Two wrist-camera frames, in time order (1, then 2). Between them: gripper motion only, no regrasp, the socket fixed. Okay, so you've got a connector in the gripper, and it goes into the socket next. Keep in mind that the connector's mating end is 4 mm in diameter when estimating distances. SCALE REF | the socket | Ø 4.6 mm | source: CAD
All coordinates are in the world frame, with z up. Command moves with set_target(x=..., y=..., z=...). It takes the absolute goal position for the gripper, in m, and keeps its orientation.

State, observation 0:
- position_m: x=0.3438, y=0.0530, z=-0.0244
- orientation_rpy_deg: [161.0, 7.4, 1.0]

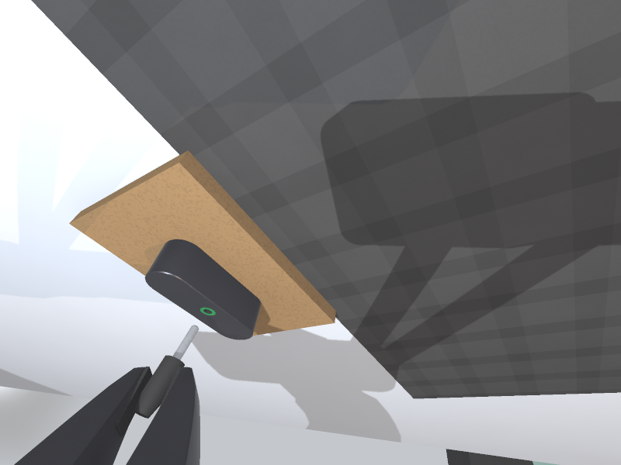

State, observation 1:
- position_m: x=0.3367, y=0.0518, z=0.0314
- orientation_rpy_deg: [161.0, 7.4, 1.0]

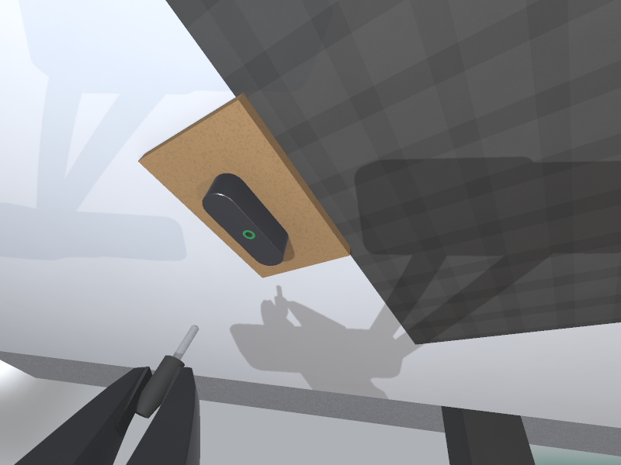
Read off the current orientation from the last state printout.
[161.0, 7.4, 1.0]
